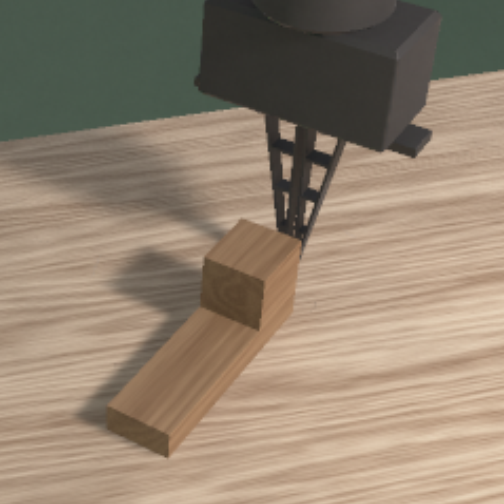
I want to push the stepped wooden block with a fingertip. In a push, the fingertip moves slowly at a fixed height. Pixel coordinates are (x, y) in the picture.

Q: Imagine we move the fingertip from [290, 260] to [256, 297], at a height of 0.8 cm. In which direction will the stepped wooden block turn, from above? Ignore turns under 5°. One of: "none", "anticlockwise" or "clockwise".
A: none
